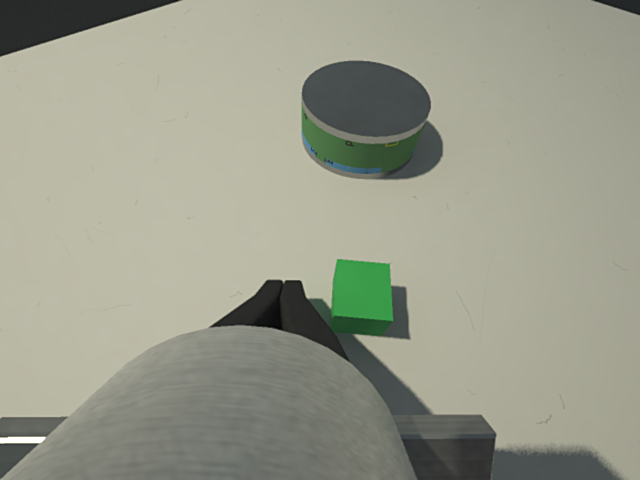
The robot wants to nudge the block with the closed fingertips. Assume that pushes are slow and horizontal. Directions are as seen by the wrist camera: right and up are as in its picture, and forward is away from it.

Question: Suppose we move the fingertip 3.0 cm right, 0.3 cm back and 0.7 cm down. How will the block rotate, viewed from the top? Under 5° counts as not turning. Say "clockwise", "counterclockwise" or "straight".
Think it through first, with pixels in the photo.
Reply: The push goes from (283, 298) to (346, 314).
In the photo, it goes mostly right.
The center of mass is at (359, 298).
The push's line passes below the center of mass.
Pushing right, below the center of mass, turns it counterclockwise.
Answer: counterclockwise

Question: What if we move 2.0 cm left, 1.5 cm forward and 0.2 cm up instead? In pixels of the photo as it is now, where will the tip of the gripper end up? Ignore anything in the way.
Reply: (249, 288)

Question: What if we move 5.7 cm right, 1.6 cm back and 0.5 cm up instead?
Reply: (415, 294)

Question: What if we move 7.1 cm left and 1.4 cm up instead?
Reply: (132, 268)

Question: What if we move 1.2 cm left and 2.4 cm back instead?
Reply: (246, 310)

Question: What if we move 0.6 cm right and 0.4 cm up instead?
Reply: (295, 290)
